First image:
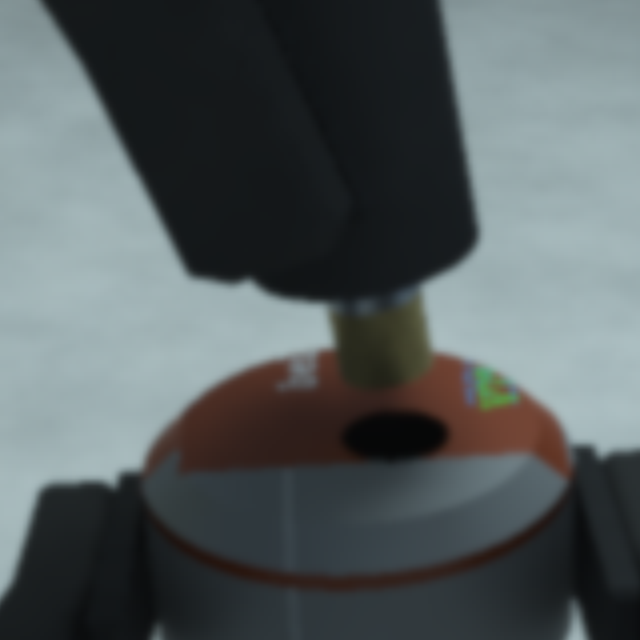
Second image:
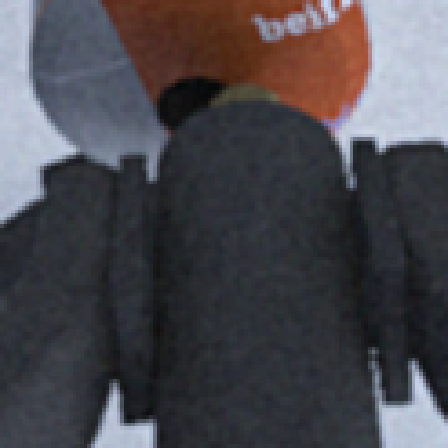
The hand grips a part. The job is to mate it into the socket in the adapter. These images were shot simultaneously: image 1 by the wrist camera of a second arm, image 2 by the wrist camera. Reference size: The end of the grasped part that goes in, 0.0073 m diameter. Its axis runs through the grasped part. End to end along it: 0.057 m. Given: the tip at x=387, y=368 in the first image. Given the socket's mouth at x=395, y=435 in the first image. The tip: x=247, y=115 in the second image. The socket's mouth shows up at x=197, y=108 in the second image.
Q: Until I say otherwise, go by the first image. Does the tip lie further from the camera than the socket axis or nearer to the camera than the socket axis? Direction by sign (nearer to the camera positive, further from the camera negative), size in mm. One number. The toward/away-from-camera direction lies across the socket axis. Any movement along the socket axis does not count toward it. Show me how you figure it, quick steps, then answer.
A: The first image: tip at x=387, y=368, socket at x=395, y=435
The second image: tip at x=247, y=115, socket at x=197, y=108
Let g be the gap along the axis, d the offset away from the first image's camera, and s the offset to the right in the first image
s ≈ -0.4 mm
In the first image it looks 5.1 mm out along the axis: 0.87 g + 0.49 d = 5.1
In the second image it looks 4.6 mm across the axis (right is positive): 0.96 d + 0.28 s = 4.6
Solving: g = 3.1 mm, d = 4.9 mm
Answer: -4.9
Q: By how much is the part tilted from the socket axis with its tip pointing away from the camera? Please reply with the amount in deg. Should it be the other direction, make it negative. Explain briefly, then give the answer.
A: If it were straight, the part would be seen about 63° from end-on
It's seen about 64° from end-on
Its tail end leans 64 - 63 = 1° further from the camera, so its tip points nearer to the camera
Answer: -1
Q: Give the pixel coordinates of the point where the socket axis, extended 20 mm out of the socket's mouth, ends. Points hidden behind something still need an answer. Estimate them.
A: x=383, y=184
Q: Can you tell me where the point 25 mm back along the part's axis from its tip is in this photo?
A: x=326, y=53
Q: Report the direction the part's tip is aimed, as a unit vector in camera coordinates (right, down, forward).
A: [0.17, 0.90, 0.41]
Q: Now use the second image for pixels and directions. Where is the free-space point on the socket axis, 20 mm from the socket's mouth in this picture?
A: x=203, y=264
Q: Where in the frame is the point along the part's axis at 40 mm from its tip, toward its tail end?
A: x=266, y=420
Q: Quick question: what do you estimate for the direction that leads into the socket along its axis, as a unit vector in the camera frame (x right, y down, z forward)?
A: [-0.05, -0.66, 0.75]
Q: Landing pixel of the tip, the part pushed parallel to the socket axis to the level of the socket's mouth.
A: x=245, y=92
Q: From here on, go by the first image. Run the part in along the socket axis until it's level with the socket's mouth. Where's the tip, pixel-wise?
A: x=389, y=404
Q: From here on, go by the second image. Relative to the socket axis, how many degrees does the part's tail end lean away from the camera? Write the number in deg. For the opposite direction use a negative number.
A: -8
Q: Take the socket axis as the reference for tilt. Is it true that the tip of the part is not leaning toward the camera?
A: Yes
